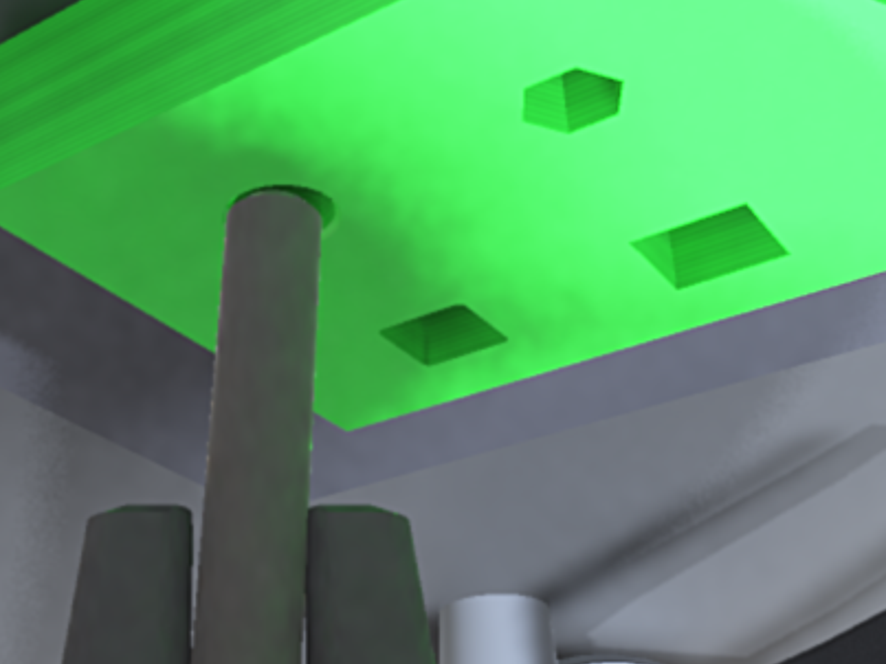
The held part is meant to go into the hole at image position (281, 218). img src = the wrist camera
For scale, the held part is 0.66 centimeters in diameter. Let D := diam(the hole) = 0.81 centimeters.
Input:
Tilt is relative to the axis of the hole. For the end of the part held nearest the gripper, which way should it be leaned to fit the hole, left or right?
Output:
right

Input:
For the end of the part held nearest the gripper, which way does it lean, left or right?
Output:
left

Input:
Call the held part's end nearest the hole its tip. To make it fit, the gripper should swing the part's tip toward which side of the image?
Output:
Left

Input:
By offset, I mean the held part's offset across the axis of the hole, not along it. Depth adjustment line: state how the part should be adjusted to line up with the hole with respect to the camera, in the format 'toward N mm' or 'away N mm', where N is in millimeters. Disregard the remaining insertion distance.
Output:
away 8 mm

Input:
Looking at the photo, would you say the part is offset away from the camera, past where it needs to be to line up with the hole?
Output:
No

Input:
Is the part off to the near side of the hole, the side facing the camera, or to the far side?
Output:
near
